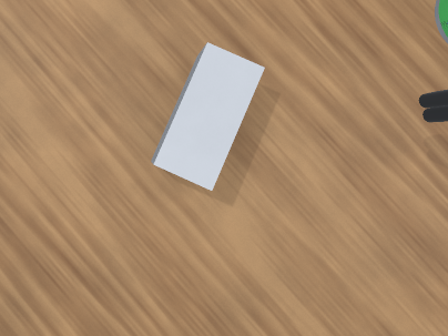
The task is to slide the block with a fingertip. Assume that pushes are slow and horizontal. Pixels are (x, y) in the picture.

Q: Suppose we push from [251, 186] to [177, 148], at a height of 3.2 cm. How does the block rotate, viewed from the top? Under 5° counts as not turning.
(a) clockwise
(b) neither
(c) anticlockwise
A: a
